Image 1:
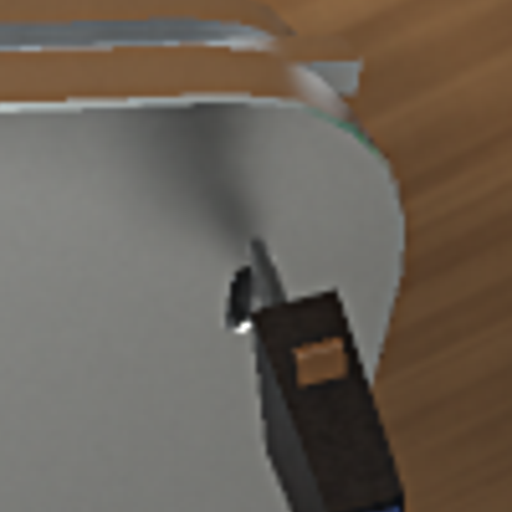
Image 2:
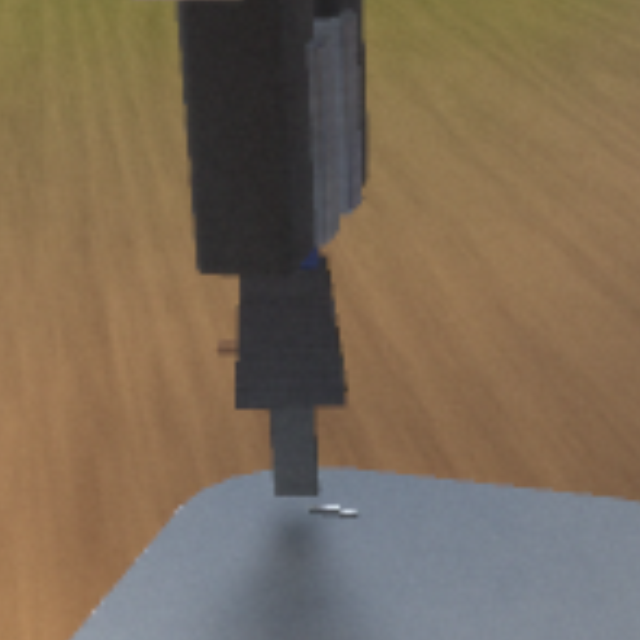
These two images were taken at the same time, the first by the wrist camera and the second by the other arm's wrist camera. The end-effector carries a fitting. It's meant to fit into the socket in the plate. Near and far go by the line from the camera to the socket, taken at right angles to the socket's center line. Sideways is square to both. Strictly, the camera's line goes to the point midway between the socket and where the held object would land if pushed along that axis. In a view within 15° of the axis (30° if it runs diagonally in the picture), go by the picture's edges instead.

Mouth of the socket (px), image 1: [241, 299]
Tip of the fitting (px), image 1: [259, 265]
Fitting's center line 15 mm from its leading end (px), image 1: [311, 402]
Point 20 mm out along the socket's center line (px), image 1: [323, 494]
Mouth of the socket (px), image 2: [333, 511]
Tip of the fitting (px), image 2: [296, 494]
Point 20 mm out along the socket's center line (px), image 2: [335, 347]
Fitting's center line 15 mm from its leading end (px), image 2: [290, 374]
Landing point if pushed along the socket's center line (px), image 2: [296, 506]
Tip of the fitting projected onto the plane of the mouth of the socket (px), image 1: [253, 252]
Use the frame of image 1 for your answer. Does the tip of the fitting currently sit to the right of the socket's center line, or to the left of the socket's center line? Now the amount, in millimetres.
2 mm right
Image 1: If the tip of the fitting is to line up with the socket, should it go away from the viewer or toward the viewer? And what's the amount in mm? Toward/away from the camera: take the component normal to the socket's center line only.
4 mm away
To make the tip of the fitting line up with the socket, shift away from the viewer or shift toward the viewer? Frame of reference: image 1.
Away
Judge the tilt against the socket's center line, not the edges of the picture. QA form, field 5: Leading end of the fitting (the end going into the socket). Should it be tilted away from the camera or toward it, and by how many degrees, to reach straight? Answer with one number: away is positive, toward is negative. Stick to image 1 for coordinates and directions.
-3°
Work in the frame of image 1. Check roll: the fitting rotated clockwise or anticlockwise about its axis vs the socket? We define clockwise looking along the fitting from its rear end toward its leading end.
Anticlockwise
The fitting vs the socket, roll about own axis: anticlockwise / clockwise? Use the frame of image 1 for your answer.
Anticlockwise
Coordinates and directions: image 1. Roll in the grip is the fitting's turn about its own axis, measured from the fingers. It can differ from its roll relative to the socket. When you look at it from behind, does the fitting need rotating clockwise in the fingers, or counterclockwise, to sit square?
clockwise
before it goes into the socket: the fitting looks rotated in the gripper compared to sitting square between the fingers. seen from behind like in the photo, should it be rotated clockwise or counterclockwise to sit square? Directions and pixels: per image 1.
clockwise
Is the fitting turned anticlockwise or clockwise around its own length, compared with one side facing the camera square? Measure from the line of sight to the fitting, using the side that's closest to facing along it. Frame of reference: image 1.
Clockwise
